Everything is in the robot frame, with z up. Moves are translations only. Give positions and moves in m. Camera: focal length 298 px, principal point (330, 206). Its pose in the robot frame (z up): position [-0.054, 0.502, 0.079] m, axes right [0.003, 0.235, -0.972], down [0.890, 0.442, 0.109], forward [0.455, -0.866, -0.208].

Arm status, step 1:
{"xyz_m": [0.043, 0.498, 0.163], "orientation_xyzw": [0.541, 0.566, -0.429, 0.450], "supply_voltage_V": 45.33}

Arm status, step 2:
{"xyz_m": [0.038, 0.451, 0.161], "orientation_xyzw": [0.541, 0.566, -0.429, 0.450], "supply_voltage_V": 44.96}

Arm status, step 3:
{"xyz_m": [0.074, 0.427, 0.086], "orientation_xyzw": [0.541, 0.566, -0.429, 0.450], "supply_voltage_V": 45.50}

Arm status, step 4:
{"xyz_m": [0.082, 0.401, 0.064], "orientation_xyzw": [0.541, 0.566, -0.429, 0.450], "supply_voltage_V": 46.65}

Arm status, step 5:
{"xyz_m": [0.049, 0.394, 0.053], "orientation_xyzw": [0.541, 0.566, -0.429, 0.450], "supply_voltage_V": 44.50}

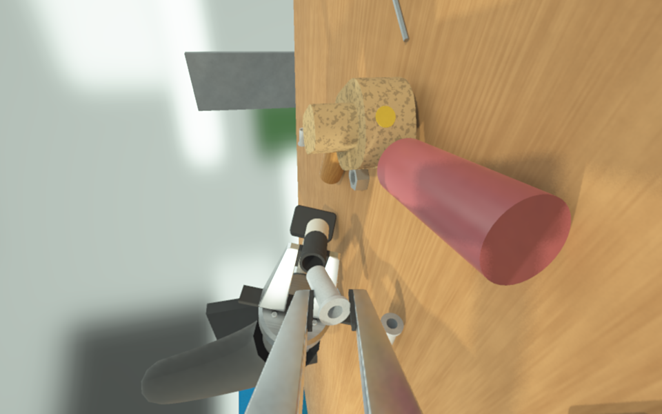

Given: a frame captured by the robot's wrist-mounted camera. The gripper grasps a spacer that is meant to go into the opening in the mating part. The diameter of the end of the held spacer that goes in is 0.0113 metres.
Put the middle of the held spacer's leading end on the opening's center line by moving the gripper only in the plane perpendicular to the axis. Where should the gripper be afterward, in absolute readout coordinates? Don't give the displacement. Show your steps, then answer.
Now at [0.049, 0.394, 0.053]
Move by [-0.001, -0.001, 0.003]
x: 0.049 - 0.001 = 0.048
y: 0.394 - 0.001 = 0.393
z: 0.053 + 0.003 = 0.056
So: [0.048, 0.393, 0.056]
